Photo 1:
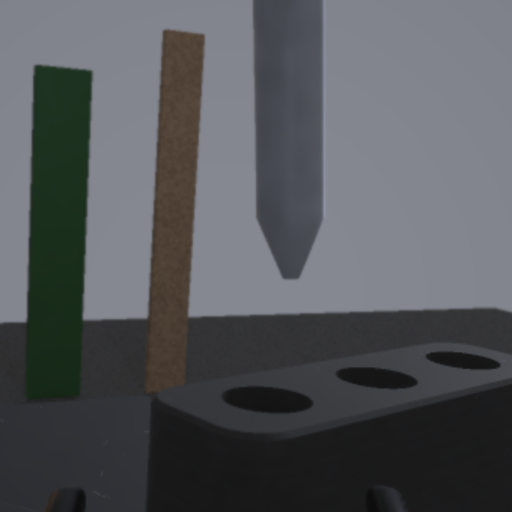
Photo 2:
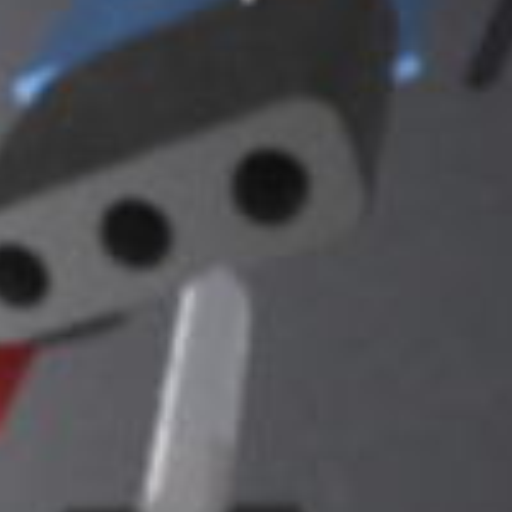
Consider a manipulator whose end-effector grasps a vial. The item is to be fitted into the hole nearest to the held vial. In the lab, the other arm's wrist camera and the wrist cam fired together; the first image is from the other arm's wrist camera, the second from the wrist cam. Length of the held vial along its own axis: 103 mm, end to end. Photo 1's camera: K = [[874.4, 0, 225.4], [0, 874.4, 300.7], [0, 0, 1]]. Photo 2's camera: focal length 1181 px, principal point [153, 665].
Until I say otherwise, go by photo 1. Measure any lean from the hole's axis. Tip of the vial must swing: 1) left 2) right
1
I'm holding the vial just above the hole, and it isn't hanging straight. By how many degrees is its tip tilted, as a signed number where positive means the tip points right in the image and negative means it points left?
5°
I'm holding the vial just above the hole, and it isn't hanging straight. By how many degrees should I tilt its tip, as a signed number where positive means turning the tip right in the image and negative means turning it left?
-5°
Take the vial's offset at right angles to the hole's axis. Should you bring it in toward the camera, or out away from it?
In toward the camera
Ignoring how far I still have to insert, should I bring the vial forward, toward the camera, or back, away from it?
I should bring it forward.
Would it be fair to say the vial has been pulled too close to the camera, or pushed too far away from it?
pushed
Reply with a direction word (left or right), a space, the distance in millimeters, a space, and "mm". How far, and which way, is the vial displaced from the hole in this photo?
right 2 mm
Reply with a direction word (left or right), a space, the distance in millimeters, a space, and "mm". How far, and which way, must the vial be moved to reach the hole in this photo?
left 2 mm
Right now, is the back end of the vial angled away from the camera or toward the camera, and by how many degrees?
Toward the camera, 3 degrees
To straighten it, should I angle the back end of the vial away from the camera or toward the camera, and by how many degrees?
Away from the camera, 3 degrees
